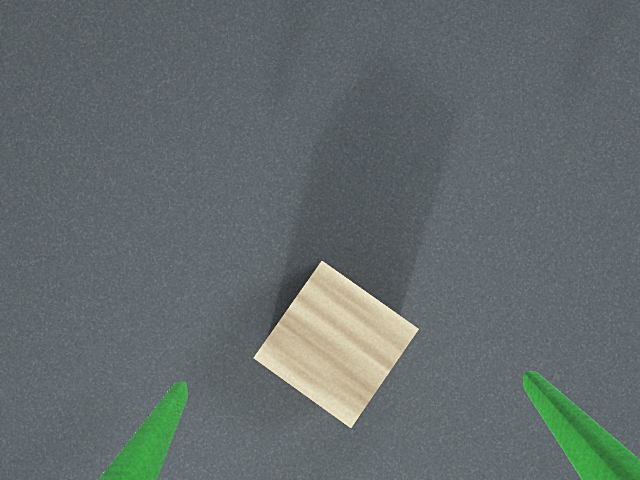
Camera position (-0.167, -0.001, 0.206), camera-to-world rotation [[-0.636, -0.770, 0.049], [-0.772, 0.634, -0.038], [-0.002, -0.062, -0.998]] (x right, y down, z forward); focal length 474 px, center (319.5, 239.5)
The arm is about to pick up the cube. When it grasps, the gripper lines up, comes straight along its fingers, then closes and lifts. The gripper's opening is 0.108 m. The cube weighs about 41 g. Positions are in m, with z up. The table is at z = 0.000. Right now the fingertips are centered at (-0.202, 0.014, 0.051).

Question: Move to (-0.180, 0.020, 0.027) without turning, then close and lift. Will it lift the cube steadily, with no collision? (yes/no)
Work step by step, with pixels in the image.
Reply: Open fingertips: (156, 336) and (444, 327)
Their height above the table: 0.027 m
Way in: clear.
The fingers overlap it by 0.017 m from their tips.
Width at the pads: 0.055 m
Once gripped, the pads press on it about 10° from head-on.
Weight: about 41 g
Center of mass: (334, 335)
The pads can hold that.
Answer: yes

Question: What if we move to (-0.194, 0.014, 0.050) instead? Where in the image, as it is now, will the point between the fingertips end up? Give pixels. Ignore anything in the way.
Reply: (338, 362)

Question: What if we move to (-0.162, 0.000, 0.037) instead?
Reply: (310, 260)

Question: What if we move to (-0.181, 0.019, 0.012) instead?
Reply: (305, 325)

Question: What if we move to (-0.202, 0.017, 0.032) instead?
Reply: (346, 375)

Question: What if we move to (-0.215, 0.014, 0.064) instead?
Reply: (385, 427)

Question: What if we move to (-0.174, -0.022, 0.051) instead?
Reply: (385, 245)
